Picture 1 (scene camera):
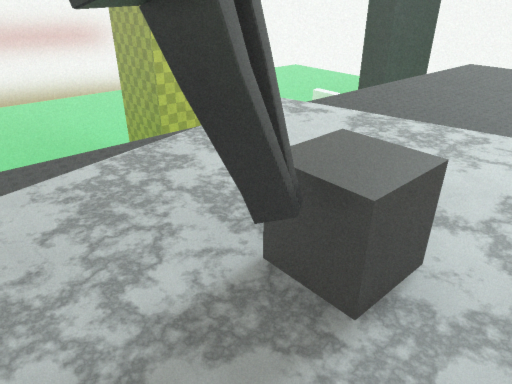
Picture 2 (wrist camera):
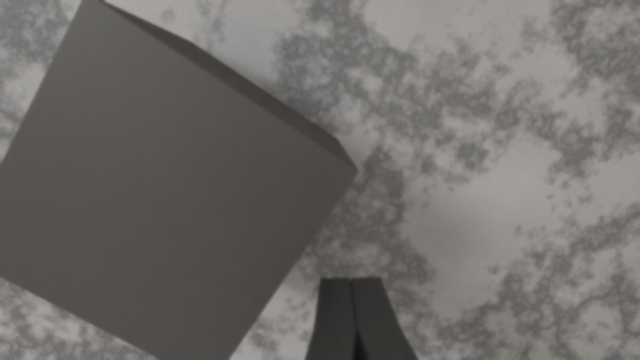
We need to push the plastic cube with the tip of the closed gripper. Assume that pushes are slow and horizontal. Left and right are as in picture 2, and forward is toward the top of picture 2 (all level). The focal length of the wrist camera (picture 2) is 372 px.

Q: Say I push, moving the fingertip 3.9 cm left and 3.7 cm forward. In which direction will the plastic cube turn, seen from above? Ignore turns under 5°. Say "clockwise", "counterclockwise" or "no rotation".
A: counterclockwise

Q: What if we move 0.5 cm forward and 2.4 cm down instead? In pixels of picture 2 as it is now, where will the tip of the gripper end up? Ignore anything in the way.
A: (341, 251)

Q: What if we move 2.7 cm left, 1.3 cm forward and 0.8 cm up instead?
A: (242, 272)

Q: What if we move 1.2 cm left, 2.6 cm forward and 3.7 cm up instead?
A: (297, 284)
